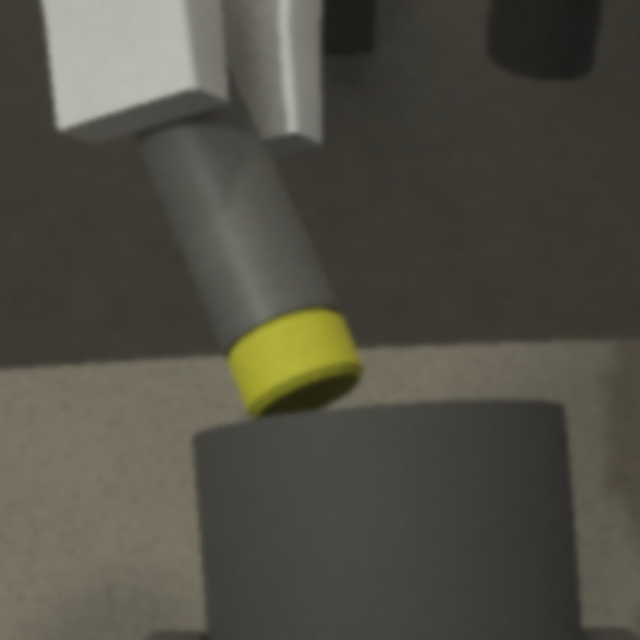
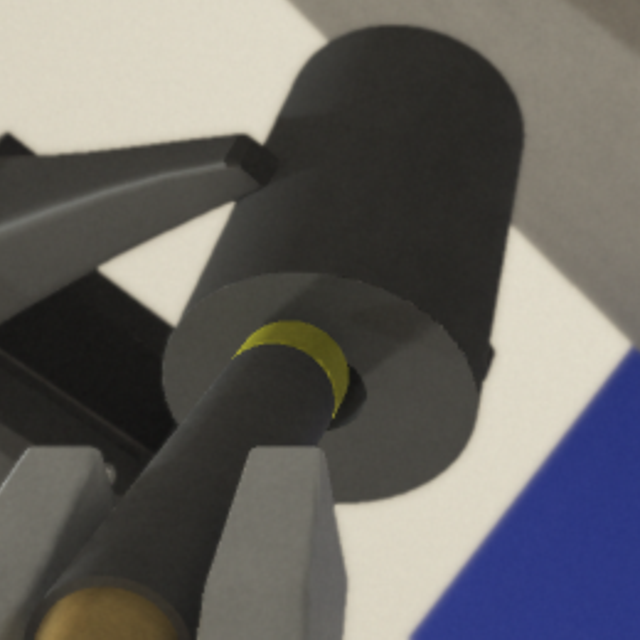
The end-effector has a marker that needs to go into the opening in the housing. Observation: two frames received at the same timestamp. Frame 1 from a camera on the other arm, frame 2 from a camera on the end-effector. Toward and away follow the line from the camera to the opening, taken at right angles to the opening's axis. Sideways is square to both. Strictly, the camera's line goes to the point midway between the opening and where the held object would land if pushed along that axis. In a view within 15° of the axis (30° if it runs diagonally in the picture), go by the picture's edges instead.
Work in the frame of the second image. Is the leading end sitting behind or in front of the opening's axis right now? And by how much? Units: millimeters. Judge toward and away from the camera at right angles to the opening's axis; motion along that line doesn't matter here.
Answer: 6.6 mm in front
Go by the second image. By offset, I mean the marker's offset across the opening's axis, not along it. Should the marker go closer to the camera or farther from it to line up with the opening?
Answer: Farther
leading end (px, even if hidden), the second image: [294, 371]
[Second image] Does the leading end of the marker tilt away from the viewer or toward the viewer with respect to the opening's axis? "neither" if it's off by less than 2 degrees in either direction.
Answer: away
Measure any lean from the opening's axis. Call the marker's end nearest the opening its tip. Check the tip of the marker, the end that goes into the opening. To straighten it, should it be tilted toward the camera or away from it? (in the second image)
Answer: Toward the camera
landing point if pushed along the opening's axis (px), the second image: [300, 352]
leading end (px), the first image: [309, 398]
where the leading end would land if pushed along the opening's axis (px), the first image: [311, 429]
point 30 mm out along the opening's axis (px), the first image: [342, 180]
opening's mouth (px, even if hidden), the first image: [366, 422]
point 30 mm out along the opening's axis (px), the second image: [252, 567]
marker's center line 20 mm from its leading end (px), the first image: [250, 259]
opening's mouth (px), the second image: [310, 390]
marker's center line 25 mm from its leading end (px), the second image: [236, 458]
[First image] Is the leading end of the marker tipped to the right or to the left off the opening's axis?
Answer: right
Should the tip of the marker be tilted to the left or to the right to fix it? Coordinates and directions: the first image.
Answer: The tip should be tilted to the left.
